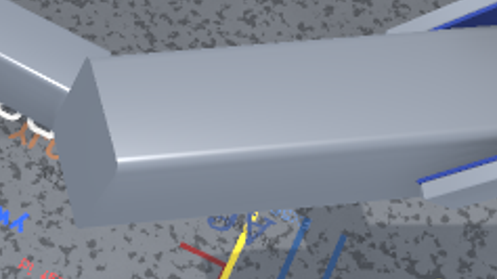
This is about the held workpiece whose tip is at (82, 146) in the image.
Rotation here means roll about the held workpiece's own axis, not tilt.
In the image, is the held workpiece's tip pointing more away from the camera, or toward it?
Toward

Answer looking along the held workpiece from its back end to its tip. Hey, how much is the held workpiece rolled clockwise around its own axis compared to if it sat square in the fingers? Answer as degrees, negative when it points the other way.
9.5

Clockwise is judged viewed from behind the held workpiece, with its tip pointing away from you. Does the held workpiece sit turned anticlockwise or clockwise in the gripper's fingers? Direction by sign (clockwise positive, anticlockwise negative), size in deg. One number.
9.5

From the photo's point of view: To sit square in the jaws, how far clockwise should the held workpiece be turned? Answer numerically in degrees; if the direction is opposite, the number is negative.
9.5

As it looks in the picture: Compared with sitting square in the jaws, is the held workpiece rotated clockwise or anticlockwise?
Anticlockwise
